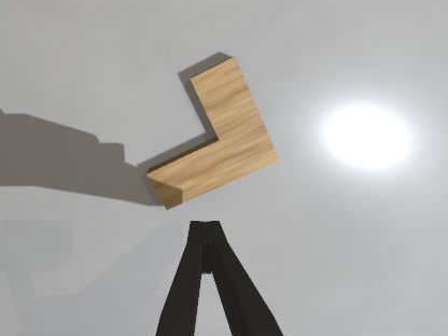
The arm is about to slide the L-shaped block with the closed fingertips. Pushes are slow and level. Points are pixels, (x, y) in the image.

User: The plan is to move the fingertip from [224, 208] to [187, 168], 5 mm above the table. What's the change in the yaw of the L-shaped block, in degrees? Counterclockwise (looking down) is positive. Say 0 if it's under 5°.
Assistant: -31
